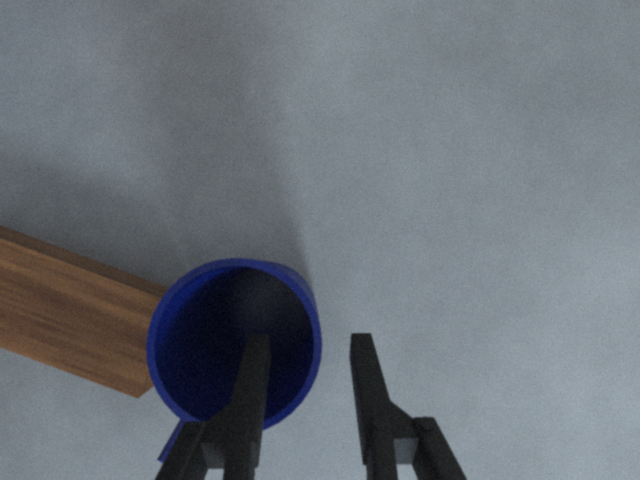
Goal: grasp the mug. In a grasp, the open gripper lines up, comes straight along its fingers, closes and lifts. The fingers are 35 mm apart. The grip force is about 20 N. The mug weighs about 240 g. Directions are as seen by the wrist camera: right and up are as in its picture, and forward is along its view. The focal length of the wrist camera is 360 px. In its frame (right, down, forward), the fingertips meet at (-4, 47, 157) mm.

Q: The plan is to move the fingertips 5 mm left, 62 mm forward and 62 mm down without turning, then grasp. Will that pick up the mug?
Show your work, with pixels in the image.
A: Open fingertips: (275, 417) and (333, 416)
Their height above the table: 36 mm
Way in: clear.
Between the pads: nothing. They close 21 mm to the side of it.
Answer: No.
